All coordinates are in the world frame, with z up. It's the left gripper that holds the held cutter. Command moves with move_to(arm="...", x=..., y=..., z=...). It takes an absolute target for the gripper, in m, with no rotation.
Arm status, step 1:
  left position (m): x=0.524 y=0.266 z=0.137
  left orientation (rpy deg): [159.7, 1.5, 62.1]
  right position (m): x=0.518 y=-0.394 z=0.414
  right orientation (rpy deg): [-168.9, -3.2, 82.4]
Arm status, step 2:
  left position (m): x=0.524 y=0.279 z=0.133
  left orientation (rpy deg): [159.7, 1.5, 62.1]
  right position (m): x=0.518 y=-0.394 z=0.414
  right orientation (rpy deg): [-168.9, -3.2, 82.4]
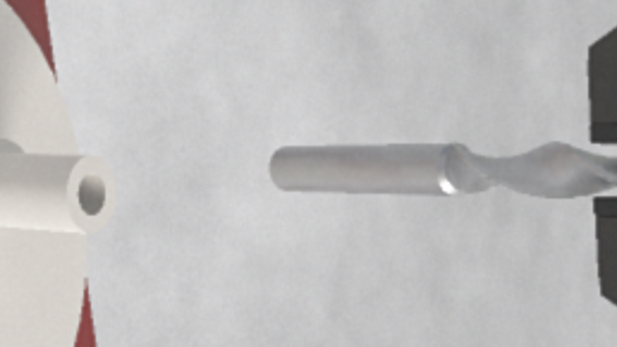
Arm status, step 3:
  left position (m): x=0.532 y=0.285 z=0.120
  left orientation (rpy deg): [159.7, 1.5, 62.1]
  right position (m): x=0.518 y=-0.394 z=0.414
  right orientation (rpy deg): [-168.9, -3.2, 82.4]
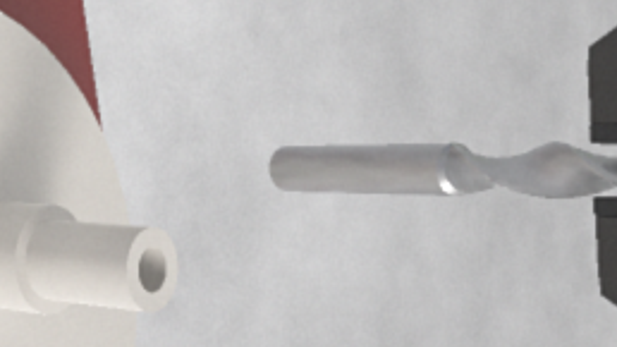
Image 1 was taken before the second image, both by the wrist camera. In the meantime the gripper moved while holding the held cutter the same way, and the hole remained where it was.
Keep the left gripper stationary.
move_to(arm="left", x=0.532, y=0.285, z=0.120)
